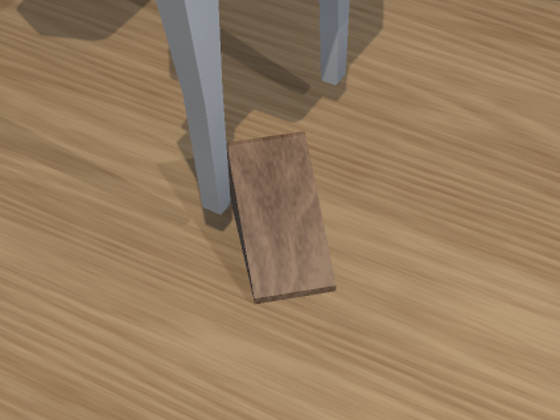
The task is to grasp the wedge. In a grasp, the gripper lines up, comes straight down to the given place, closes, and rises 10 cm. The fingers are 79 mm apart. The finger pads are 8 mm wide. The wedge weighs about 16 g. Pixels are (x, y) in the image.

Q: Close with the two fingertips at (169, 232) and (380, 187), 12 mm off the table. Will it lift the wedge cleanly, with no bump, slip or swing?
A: Yes.
